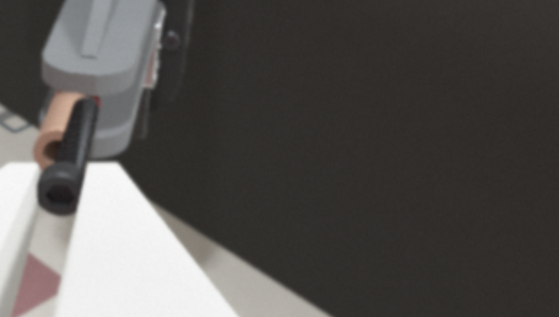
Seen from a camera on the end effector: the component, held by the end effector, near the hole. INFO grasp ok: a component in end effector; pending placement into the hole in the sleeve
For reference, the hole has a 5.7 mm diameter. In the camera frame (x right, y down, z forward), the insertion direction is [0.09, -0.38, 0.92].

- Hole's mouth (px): [58, 154]
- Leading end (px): [85, 109]
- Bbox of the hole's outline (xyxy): [42, 139, 74, 168]
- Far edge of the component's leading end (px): [81, 121]
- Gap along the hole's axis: 1.7 mm
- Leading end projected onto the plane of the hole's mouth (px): [87, 105]

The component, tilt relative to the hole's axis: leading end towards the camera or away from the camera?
Towards

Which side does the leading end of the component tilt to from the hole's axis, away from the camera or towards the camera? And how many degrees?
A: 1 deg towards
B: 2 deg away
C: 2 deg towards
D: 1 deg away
C

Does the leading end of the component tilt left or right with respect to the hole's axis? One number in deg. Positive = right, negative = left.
-1

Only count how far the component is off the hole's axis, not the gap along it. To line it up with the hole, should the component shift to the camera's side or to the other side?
the other side

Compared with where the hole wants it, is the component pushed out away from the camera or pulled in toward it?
Pulled in
